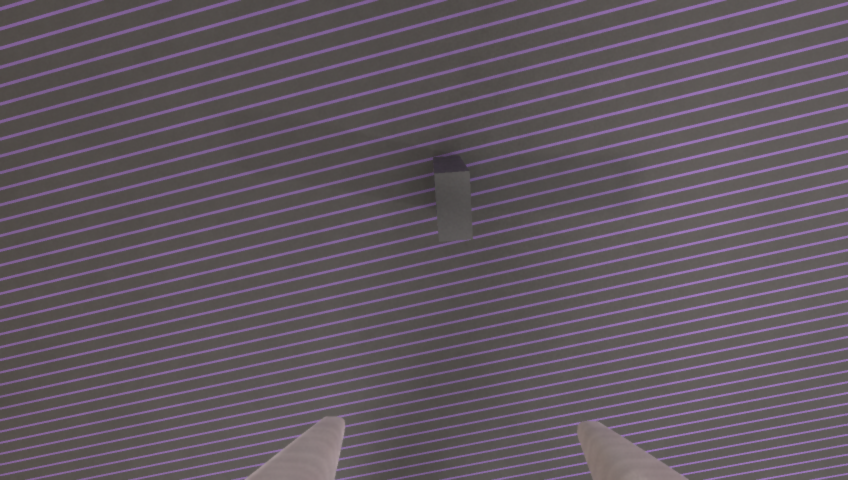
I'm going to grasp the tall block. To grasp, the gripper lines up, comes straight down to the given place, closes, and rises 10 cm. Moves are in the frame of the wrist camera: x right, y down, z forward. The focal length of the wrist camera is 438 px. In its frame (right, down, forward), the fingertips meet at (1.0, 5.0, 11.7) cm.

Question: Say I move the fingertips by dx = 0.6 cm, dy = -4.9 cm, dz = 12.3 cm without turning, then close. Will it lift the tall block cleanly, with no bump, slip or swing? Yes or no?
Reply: No
